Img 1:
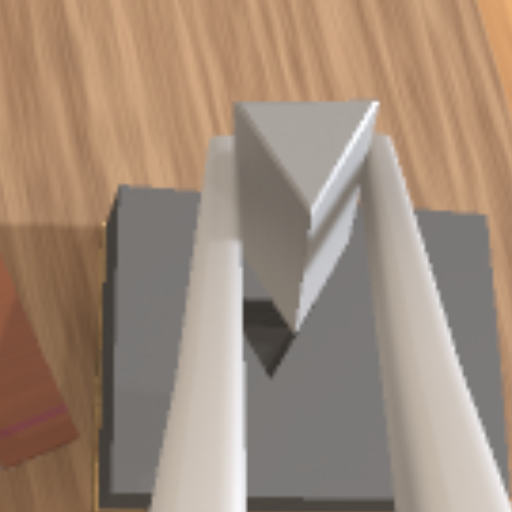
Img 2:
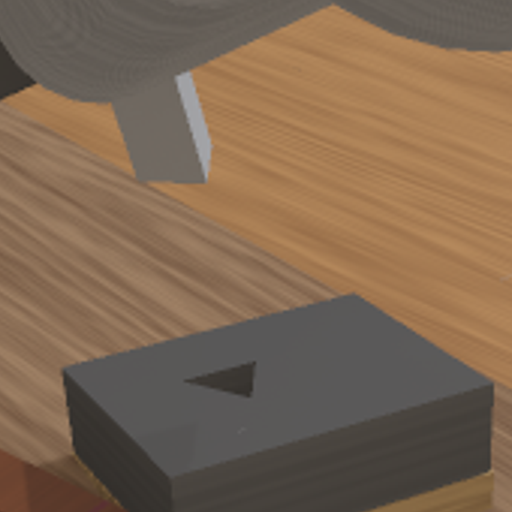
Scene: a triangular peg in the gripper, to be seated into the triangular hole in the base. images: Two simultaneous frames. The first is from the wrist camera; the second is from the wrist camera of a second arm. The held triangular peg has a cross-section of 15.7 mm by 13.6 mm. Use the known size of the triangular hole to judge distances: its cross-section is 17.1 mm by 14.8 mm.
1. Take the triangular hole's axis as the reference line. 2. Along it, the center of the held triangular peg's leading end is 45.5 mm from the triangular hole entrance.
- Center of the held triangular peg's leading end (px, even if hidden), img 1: (292, 273)
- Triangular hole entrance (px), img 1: (269, 326)
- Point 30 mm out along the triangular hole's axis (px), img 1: (318, 269)
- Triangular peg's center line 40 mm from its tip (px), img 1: (308, 143)
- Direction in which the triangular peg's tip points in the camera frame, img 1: [-0.02, 0.44, 0.90]
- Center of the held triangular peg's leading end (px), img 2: (186, 171)
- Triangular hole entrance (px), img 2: (229, 379)
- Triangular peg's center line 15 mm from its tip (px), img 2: (160, 90)
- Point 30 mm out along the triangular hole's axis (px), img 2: (219, 235)
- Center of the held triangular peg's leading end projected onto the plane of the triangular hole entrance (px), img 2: (205, 402)
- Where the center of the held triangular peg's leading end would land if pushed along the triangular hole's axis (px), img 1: (222, 359)
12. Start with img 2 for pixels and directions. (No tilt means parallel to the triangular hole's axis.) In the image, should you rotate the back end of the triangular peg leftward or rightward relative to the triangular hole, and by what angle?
Rightward, 12.2°
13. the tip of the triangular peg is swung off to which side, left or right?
right
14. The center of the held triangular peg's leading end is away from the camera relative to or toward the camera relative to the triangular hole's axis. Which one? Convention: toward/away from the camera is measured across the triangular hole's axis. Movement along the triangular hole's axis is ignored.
Toward
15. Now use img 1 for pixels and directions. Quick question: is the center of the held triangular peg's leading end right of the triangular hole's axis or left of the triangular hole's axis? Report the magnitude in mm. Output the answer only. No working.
Left, 8 mm
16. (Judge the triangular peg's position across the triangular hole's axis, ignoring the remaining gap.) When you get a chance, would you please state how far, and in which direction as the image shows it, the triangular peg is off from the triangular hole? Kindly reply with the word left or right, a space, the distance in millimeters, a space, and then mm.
left 8 mm
